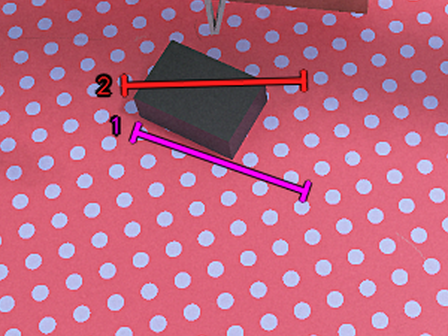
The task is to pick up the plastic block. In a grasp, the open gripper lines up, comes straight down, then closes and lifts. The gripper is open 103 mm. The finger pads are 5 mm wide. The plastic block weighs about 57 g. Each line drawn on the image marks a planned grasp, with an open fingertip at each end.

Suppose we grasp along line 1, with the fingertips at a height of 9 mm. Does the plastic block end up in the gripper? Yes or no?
No
